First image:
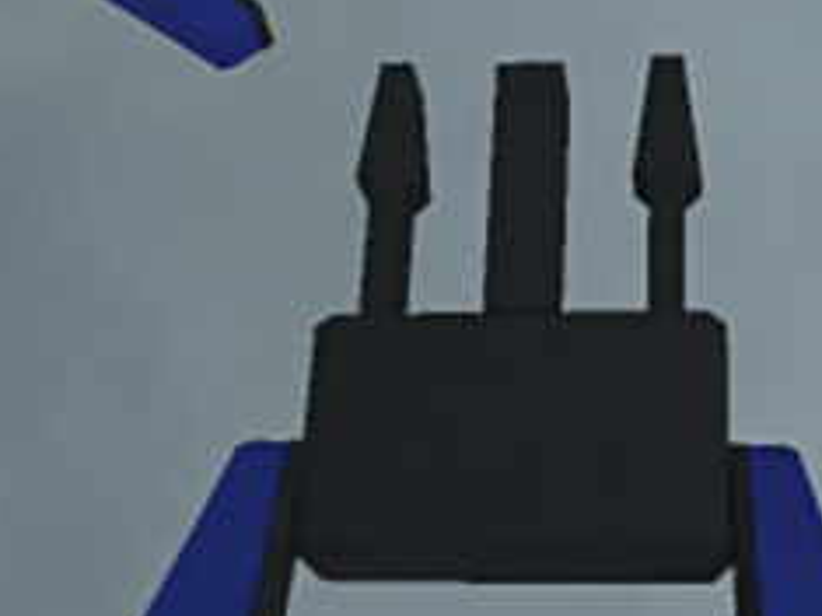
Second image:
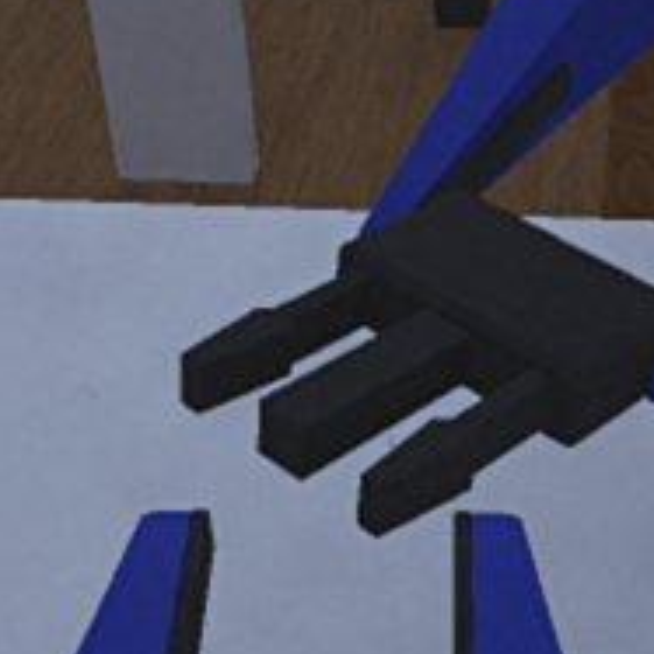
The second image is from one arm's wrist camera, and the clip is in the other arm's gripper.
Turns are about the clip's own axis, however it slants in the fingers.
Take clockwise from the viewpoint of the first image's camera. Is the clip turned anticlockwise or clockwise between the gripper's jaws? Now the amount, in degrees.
anticlockwise, 4°

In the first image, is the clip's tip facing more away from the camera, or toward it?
away

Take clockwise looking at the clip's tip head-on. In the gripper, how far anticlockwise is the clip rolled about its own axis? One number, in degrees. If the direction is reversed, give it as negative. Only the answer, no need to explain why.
-4

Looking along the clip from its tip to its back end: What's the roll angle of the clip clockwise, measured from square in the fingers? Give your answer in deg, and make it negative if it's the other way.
4

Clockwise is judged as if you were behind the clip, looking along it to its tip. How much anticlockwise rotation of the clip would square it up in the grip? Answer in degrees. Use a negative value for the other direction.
-4
